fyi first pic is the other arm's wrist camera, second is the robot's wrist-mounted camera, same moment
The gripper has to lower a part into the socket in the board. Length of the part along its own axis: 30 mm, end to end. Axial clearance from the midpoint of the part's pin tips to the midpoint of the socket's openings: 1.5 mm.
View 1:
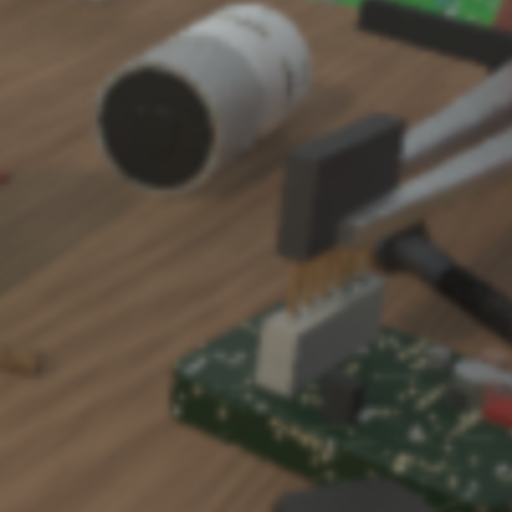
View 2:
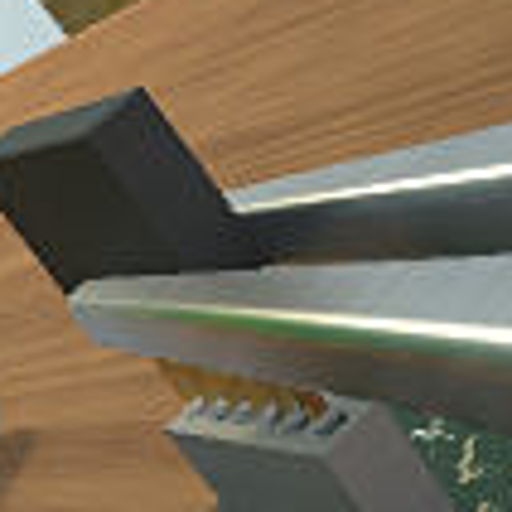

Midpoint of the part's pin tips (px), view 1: (329, 292)
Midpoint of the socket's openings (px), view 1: (327, 300)
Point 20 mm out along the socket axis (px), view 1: (342, 197)
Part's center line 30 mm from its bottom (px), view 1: (349, 135)
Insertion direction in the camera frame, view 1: [-0.07, 0.94, 0.33]
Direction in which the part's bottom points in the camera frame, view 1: [-0.06, 0.95, 0.32]
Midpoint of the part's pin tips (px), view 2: (250, 404)
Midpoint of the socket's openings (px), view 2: (262, 415)
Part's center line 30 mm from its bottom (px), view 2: (46, 131)
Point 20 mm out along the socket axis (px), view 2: (127, 239)
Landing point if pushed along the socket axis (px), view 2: (260, 417)
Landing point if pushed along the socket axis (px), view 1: (328, 300)
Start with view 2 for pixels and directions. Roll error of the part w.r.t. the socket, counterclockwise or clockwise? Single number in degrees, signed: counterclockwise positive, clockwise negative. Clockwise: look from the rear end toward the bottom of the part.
0
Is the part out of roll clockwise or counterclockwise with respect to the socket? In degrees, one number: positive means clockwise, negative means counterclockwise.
0
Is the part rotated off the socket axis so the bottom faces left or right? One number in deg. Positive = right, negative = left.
-1
